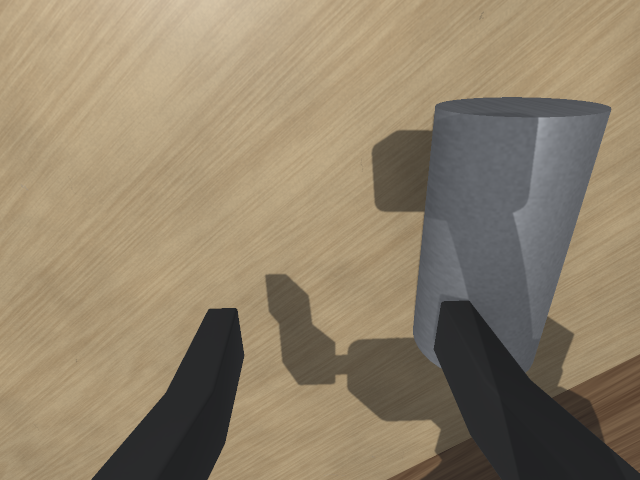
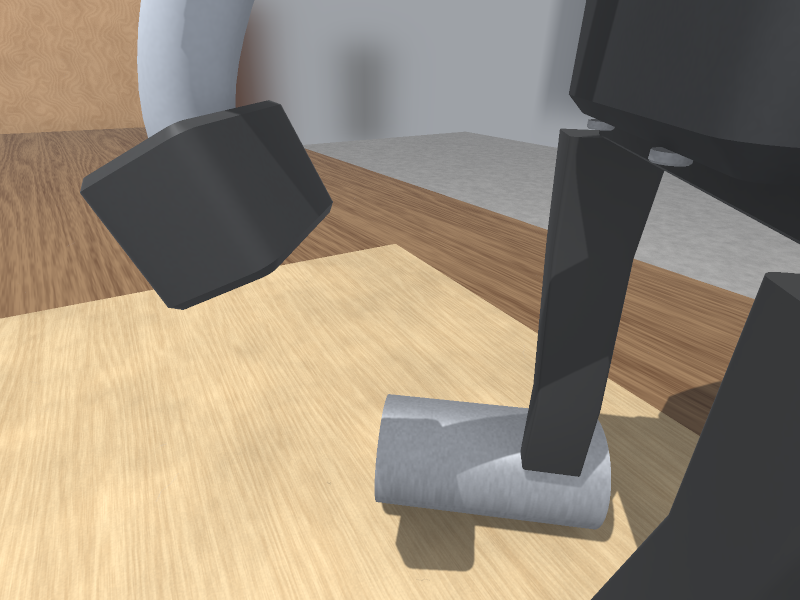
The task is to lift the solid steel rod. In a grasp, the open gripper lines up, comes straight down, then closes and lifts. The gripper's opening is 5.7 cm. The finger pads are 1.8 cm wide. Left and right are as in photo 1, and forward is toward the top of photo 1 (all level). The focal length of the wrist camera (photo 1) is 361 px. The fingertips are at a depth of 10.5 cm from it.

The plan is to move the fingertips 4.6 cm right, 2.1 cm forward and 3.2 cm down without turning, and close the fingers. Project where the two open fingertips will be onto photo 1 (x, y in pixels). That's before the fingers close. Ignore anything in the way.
[385, 220] and [548, 216]

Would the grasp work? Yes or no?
Yes

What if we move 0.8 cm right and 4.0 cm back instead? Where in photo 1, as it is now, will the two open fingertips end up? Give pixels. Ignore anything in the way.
[275, 423] and [442, 417]

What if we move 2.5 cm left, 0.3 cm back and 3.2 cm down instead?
[188, 281] and [341, 277]

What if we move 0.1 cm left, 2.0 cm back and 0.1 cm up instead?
[242, 386] and [425, 379]

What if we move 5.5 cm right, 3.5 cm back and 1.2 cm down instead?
[406, 381] and [560, 376]

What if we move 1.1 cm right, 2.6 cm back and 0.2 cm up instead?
[282, 399] and [460, 393]

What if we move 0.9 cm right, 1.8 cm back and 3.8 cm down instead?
[284, 304] and [424, 300]

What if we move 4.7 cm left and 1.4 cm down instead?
[100, 305] and [277, 300]
